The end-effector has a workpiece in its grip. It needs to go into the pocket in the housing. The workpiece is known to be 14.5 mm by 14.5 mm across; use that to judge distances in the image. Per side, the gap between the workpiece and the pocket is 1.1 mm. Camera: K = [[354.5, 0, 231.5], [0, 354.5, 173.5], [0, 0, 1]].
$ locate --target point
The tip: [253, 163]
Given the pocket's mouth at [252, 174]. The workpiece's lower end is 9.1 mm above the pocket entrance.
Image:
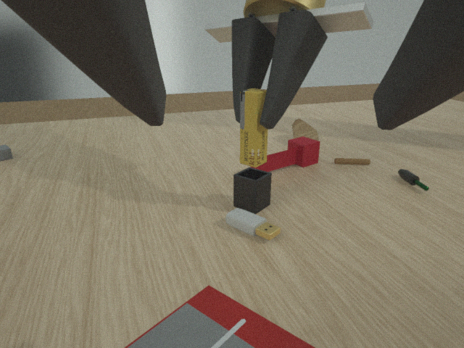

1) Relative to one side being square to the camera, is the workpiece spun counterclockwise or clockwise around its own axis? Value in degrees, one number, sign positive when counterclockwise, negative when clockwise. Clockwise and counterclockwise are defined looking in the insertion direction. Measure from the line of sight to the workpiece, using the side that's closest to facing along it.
-34
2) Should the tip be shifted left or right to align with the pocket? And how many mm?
0.1 mm left
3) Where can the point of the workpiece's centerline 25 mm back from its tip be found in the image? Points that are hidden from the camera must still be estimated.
[254, 130]
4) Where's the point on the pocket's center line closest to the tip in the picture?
[253, 162]
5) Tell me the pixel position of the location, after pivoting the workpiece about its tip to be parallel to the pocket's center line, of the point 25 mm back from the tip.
[254, 130]
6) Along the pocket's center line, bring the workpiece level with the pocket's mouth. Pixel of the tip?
[252, 174]
